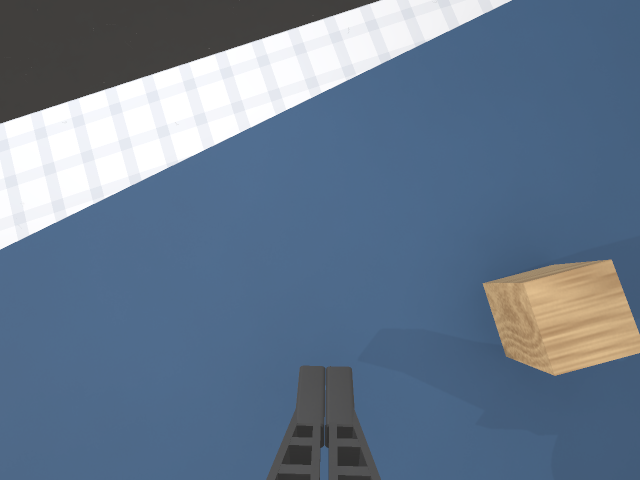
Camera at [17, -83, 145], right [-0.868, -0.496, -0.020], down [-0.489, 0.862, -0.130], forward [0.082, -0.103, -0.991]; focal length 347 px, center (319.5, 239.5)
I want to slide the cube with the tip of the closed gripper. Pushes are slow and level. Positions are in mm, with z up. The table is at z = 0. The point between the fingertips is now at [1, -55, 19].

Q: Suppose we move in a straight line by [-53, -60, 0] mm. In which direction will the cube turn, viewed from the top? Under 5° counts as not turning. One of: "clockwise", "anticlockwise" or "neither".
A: clockwise

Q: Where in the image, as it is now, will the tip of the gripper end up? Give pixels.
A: [540, 301]

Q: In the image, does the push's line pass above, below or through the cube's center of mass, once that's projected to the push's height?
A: Above it
